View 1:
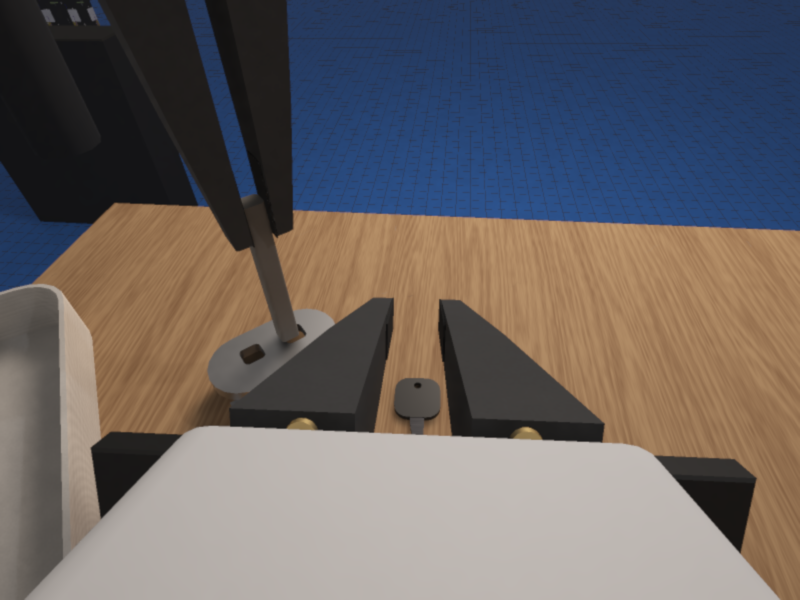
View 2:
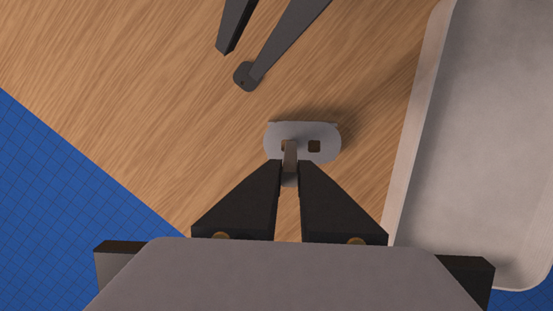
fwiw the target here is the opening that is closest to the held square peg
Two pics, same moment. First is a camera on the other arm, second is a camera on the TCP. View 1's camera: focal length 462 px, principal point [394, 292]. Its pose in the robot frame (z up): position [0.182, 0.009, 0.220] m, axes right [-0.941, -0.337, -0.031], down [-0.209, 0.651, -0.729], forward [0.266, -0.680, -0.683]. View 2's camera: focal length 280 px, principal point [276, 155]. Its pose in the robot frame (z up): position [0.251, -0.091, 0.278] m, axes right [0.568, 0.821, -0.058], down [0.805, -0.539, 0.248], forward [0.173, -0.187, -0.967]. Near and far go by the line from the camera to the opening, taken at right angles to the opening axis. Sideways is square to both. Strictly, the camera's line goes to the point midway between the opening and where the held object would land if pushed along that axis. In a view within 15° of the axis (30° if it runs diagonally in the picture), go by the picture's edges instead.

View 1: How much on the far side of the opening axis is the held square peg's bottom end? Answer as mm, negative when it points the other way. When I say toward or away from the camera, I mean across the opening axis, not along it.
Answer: -1
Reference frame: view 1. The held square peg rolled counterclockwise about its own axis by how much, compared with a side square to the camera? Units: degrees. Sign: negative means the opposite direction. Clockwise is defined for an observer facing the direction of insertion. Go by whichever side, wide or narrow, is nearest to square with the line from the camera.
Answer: 14
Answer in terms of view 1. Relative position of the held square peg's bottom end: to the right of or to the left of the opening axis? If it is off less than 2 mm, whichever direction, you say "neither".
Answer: Left
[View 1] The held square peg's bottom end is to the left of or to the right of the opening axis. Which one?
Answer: Left
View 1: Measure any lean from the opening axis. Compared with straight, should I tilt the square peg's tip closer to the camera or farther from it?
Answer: Farther from the camera.
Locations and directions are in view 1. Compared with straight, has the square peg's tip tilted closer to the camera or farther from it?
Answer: Closer to the camera.
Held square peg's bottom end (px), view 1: [287, 333]
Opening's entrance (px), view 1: [293, 333]
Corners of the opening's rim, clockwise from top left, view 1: [279, 331], [298, 322], [308, 335], [288, 344]
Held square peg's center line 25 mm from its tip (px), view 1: [277, 297]
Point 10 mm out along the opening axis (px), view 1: [290, 320]
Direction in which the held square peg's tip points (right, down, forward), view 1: [0.05, 0.75, 0.66]
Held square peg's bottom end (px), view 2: [291, 146]
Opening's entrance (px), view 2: [287, 145]
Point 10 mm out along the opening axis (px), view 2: [287, 148]
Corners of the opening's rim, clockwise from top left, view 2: [281, 139], [294, 139], [293, 152], [281, 151]
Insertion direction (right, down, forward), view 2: [0.06, -0.25, 0.97]
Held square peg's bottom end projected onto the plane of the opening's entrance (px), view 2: [291, 145]
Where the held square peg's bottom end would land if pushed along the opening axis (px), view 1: [288, 336]
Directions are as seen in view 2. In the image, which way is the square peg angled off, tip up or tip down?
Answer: Tip up
